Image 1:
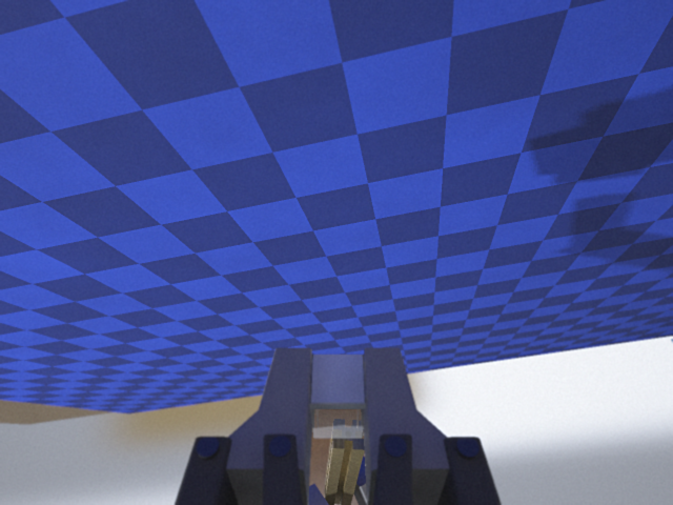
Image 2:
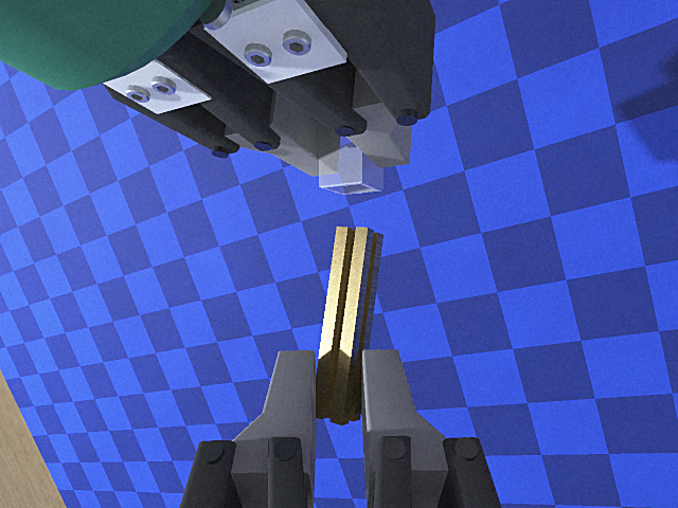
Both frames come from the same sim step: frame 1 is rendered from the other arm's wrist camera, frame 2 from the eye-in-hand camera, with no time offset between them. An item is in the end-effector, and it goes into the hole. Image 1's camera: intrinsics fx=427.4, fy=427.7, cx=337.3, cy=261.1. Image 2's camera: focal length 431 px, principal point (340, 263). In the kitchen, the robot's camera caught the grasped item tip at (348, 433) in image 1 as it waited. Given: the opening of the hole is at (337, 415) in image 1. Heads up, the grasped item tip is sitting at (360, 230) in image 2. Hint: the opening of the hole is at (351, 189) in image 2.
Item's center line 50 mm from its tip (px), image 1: (337, 495)
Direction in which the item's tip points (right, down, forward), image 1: [0.08, -0.76, -0.65]
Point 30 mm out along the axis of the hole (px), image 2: (351, 291)
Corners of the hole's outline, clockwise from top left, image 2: (324, 187), (360, 184), (378, 190), (344, 194)
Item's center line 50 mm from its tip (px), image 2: (336, 408)
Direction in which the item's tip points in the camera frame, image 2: [0.13, -0.99, 0.10]
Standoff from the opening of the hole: 12.5 mm
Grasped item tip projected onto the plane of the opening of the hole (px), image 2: (360, 187)
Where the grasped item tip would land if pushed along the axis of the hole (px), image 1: (349, 419)
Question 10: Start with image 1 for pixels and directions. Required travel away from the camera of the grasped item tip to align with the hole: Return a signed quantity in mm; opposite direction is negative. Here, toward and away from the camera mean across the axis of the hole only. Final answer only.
1.1
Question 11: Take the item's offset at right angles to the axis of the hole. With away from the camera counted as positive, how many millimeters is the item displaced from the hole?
-1.1 mm
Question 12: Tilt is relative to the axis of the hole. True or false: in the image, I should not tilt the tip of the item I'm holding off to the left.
False
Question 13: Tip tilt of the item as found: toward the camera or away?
As found, the tip is tilted 8° away from the camera.
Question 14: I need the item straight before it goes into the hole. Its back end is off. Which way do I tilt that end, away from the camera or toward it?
Away from the camera.
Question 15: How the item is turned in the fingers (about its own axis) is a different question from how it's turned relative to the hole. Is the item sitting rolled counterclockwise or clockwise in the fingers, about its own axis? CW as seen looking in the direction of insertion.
Counterclockwise
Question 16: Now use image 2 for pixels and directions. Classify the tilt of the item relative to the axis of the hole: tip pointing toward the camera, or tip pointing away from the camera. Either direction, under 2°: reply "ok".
Away
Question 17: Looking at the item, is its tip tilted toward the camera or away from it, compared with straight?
away
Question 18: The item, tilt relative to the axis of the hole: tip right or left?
Right
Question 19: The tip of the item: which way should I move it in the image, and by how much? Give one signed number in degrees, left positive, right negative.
8°
